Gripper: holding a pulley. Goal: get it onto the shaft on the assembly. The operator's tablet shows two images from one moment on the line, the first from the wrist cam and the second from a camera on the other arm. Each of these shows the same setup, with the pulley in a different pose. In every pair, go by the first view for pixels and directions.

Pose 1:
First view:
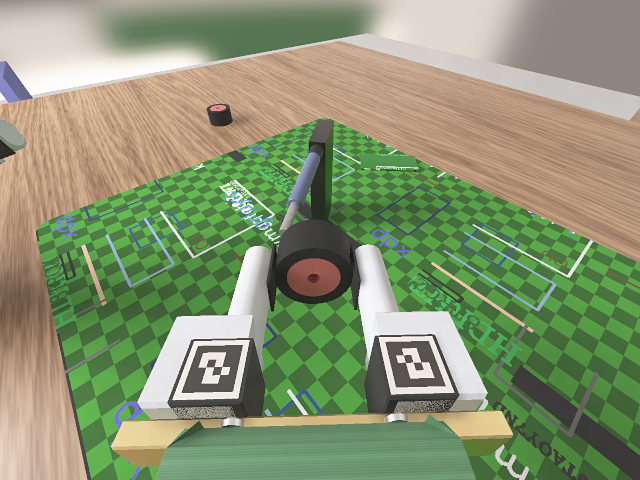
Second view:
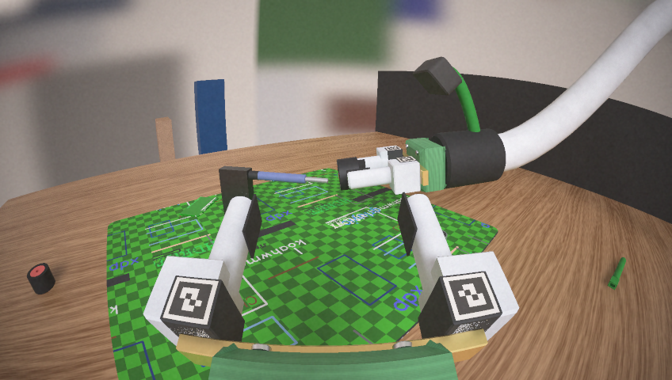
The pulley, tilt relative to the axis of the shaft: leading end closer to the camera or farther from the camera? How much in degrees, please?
Farther, 12.5°

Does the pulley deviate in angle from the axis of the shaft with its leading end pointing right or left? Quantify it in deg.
Left, 9.5°

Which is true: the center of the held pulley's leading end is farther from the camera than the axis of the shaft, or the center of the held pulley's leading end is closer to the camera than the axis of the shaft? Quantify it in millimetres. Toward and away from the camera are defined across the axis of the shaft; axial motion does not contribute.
Closer, 6.2 mm
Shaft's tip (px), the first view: (283, 233)

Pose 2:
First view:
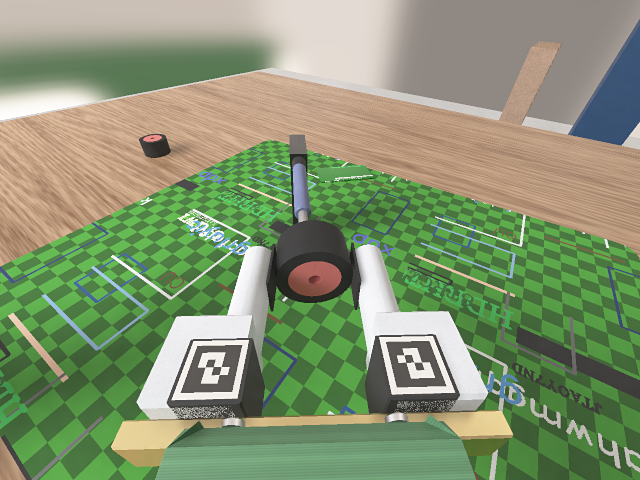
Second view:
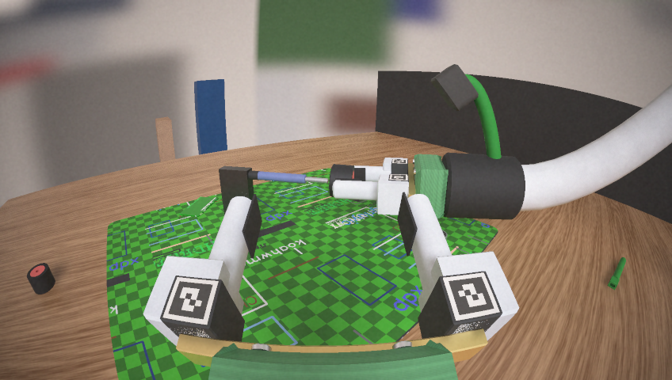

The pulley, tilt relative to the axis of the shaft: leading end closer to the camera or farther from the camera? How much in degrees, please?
0.0°

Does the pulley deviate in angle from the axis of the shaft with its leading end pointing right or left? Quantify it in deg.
0.0°

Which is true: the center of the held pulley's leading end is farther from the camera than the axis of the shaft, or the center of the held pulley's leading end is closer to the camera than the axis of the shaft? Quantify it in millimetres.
Farther, 0.3 mm
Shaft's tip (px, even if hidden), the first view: (305, 241)
